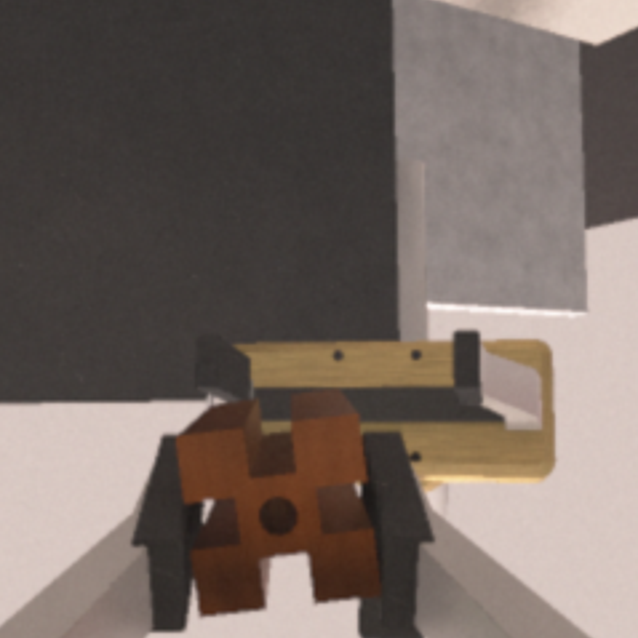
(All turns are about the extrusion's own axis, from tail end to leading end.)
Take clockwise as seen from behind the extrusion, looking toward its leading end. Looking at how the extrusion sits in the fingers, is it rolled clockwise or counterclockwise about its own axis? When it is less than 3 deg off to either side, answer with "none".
Counterclockwise
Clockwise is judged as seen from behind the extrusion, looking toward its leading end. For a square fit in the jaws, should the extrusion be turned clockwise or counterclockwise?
Clockwise
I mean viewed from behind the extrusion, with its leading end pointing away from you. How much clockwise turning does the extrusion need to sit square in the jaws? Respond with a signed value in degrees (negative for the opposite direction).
7
